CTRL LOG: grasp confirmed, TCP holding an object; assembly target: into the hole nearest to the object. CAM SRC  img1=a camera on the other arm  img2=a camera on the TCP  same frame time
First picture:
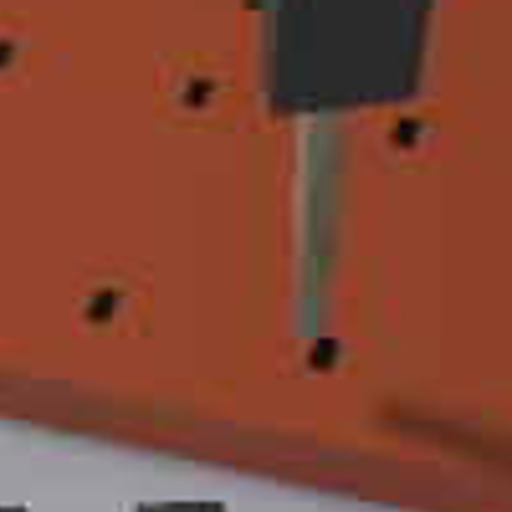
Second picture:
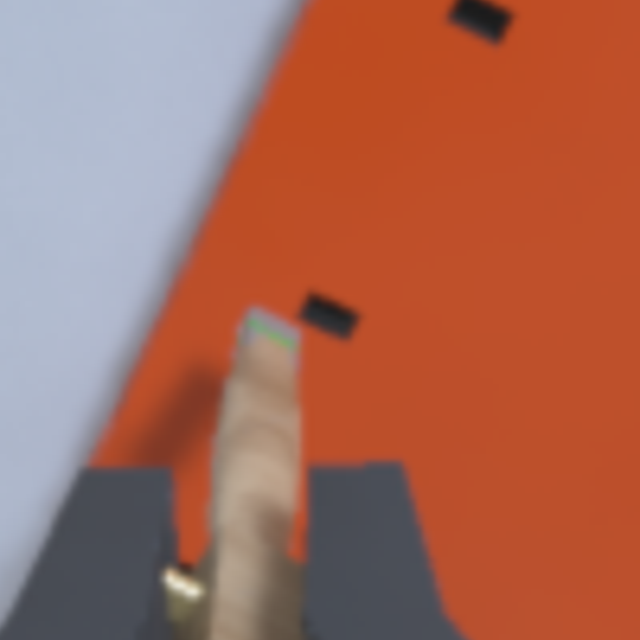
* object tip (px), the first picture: (309, 328)
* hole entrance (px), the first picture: (323, 353)
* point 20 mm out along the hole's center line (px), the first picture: (324, 243)
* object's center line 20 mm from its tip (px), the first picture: (317, 211)
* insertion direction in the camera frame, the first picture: [0.06, 0.52, 0.85]
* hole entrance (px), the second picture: (328, 316)
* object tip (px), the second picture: (269, 328)
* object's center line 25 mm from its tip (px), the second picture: (258, 447)
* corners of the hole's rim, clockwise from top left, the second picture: (309, 289), (363, 313), (347, 343), (294, 319)
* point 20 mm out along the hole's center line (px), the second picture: (330, 393)
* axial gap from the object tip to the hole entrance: 11 mm
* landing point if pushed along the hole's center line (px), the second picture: (271, 288)
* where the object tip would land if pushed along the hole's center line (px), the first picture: (309, 388)

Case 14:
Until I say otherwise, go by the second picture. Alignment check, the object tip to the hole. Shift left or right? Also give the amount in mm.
right, 5 mm

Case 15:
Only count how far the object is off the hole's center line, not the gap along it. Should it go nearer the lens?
No

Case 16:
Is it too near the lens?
Yes

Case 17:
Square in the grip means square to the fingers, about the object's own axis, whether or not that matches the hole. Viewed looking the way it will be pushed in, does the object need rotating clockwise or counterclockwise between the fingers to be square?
counterclockwise

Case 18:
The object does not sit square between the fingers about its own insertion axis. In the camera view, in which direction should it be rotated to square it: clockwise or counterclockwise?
Counterclockwise

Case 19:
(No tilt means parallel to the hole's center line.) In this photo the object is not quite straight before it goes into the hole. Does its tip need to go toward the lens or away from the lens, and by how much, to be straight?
Away from the lens, 2°

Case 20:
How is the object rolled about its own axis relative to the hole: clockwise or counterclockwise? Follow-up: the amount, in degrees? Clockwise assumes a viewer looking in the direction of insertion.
Unclear from this view: probably between 22° clockwise and 9° counterclockwise. A closer look or another angle would help.
